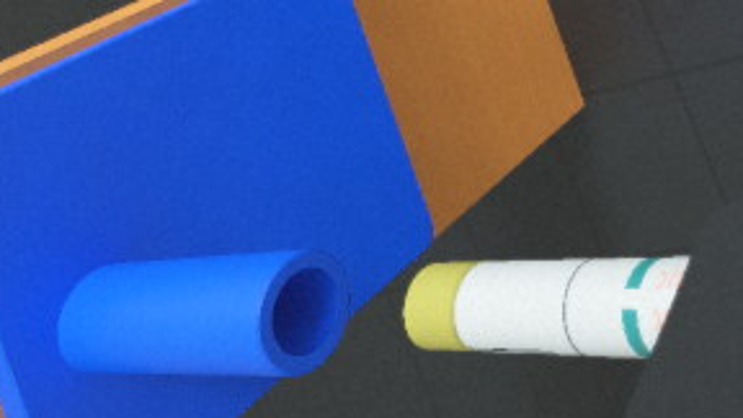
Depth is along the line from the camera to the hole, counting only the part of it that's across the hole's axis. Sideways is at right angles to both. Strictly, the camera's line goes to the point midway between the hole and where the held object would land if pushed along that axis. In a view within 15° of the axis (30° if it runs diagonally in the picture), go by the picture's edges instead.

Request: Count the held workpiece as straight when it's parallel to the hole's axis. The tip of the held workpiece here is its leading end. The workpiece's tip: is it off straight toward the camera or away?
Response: Away, by 3°.

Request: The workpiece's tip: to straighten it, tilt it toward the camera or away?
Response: Toward, by 3°.

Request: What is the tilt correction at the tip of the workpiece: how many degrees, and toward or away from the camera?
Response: 3° toward the camera
